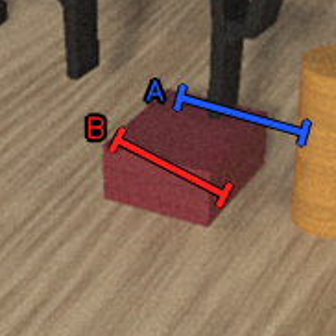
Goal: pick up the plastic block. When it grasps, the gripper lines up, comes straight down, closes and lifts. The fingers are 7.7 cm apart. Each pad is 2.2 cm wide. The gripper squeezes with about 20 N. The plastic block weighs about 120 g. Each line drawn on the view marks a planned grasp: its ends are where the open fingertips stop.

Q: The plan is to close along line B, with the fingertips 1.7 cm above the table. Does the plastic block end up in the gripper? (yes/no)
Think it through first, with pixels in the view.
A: Open fingertips: (117, 140) and (224, 195)
Way in: clear.
The fingers overlap it by 1.4 cm from their tips.
Width at the pads: 6.7 cm
Once gripped, the pads press on it about 10° from head-on.
Weight: about 120 g
Center of mass: (186, 154), 1.9 cm horizontally from the middle of where it's gripped
The pads can hold that.
Answer: yes
